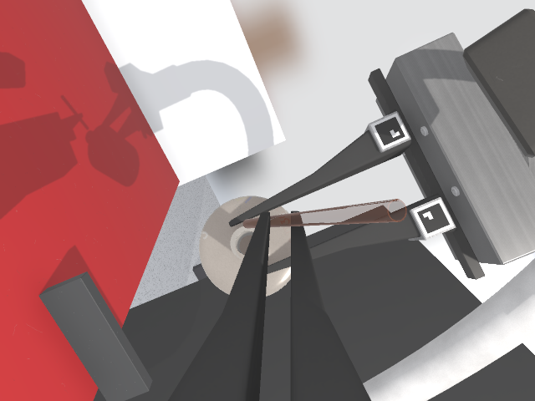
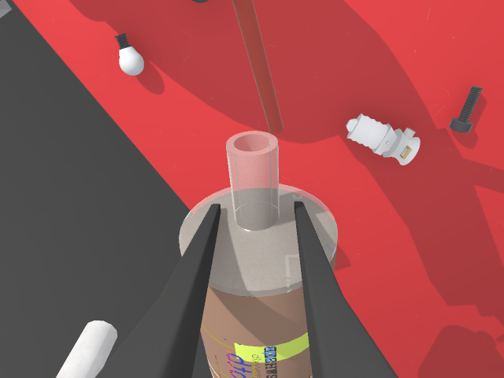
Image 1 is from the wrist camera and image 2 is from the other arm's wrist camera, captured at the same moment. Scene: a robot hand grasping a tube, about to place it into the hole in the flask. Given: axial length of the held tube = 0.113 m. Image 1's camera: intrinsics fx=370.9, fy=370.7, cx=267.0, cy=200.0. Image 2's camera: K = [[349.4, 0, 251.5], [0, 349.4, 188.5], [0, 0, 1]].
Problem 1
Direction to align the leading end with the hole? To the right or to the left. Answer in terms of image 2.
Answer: left
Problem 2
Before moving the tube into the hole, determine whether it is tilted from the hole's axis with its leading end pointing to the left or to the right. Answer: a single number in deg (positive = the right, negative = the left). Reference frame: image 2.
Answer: 11
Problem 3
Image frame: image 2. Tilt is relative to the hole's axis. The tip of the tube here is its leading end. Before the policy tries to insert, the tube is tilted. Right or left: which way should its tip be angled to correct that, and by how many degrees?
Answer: Left, 11 degrees
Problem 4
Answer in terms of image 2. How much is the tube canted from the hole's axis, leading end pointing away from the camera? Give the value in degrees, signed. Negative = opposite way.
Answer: 14
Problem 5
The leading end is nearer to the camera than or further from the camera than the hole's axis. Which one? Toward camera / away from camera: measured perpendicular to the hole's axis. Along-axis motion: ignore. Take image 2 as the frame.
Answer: nearer
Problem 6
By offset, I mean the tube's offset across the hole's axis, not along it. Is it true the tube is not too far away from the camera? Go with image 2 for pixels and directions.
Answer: Yes
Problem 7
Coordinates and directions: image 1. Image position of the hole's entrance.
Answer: (247, 242)
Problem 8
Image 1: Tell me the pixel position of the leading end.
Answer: (247, 223)
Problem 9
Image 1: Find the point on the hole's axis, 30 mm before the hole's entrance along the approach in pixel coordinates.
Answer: (244, 239)
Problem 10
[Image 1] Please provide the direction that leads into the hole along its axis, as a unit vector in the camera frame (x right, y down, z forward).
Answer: [-0.01, 0.17, 0.99]
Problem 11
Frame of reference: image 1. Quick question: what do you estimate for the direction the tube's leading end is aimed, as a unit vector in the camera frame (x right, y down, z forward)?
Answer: [-0.31, 0.08, 0.95]
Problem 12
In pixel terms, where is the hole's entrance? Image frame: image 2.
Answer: (251, 142)
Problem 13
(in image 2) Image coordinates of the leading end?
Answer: (276, 128)
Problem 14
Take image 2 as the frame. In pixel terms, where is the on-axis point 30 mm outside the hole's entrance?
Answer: (245, 46)
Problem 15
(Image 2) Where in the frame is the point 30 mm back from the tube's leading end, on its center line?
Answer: (252, 36)
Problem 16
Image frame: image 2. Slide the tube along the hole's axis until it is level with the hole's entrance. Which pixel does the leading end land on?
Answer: (277, 146)
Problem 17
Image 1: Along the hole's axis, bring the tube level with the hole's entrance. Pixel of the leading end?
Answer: (248, 225)
